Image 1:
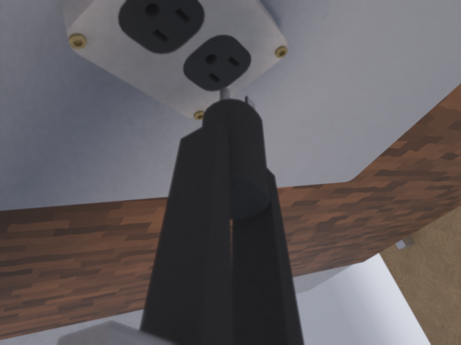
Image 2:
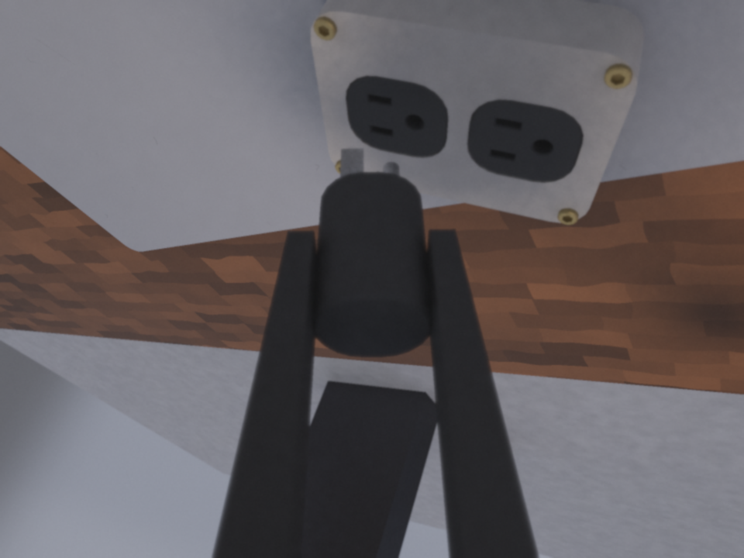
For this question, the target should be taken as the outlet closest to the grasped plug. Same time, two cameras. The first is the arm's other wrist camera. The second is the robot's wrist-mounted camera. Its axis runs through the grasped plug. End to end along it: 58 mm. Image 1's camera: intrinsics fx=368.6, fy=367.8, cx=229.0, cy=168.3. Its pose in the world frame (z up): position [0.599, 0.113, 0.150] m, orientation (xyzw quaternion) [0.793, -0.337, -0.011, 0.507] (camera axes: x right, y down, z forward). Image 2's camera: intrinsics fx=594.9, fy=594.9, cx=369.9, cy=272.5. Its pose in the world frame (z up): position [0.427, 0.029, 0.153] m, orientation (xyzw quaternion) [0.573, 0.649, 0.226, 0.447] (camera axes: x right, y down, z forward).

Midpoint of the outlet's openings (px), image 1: [218, 65]
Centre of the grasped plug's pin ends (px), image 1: [232, 99]
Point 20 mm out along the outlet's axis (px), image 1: [231, 94]
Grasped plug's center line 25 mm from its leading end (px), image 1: [233, 136]
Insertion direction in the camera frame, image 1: [-0.33, -0.81, 0.49]
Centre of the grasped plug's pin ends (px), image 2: [370, 167]
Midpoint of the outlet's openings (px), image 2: [396, 119]
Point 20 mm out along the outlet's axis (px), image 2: [375, 165]
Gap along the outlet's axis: 22.1 mm
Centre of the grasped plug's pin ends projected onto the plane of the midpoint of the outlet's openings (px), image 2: [393, 116]
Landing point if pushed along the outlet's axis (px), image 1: [217, 67]

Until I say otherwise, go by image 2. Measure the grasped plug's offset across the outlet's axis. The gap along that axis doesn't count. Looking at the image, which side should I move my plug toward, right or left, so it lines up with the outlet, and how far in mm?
Right, 1.1 mm

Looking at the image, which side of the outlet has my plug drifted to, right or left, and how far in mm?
Left, 1.1 mm

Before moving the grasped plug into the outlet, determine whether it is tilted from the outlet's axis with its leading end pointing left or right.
Left

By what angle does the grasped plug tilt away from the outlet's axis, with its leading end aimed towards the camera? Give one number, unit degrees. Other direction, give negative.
-15

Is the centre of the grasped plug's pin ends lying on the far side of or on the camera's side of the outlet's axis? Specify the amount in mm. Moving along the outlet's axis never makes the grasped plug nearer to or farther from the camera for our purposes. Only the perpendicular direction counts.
0.6 mm to the camera's side
